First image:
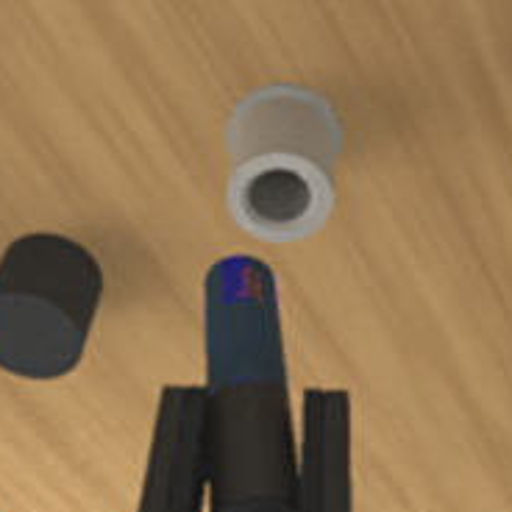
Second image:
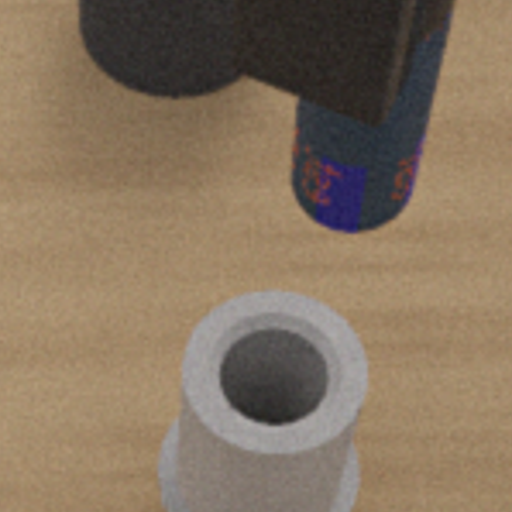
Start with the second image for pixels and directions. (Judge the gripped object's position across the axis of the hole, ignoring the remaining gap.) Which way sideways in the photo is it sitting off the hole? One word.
right
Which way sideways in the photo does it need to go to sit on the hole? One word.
left
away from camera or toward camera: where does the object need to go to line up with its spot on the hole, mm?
toward camera, 4.0 mm
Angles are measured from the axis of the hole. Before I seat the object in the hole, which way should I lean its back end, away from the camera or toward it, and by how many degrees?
Away from the camera, by 7 degrees.
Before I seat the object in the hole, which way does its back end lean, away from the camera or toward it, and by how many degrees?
Toward the camera, by 7 degrees.
